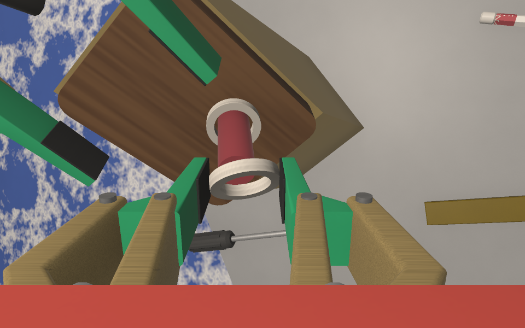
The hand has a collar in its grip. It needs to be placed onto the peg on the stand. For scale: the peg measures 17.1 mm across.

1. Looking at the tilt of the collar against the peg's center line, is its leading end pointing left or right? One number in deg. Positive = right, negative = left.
-5
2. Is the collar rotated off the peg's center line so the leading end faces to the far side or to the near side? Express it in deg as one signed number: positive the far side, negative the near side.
-27
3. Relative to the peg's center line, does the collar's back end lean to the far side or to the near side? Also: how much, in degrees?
27° to the far side
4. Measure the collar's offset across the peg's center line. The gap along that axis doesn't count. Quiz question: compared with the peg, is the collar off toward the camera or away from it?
Toward it
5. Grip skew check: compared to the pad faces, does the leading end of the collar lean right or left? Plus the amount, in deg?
10° left
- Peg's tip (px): (237, 171)
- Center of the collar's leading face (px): (243, 174)
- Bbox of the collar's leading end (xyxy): [208, 158, 278, 188]
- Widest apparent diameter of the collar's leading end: 71 px
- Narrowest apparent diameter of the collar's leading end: 28 px
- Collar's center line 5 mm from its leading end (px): (245, 185)
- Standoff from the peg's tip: 12.5 mm
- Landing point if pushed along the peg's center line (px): (242, 156)
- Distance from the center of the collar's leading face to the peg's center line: 8.4 mm
